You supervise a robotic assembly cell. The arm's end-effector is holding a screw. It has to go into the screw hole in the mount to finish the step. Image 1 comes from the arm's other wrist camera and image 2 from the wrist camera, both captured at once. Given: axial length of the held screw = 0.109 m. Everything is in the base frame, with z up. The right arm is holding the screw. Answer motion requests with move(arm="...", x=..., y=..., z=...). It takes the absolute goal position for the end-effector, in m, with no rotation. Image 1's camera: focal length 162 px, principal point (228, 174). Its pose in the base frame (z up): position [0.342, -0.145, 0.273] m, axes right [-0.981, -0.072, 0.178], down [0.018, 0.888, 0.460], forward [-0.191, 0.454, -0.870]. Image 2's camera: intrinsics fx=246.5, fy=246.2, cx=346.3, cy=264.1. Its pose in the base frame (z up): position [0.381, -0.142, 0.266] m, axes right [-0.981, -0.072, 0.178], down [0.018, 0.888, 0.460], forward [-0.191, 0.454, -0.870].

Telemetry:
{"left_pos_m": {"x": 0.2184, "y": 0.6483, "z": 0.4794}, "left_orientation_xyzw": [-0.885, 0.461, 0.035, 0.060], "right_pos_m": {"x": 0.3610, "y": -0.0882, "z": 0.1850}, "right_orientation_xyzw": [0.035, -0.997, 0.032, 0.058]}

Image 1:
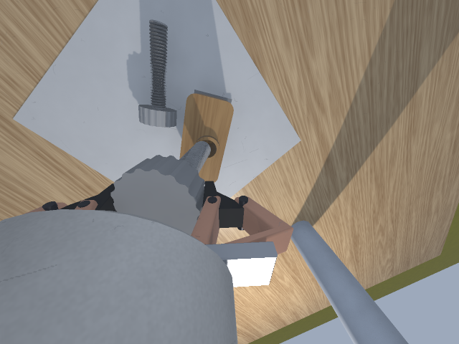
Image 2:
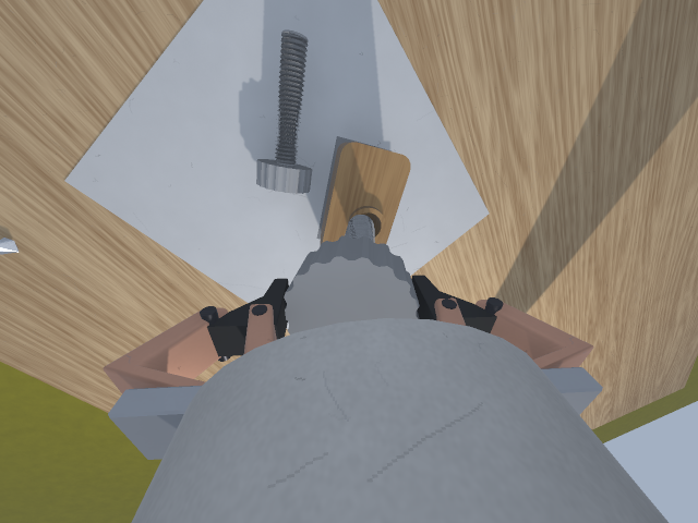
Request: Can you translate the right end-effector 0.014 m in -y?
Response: move(arm="right", x=0.3610, y=-0.1022, z=0.1850)
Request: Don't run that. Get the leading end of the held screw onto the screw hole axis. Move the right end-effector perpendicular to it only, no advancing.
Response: move(arm="right", x=0.3558, y=-0.0877, z=0.1856)
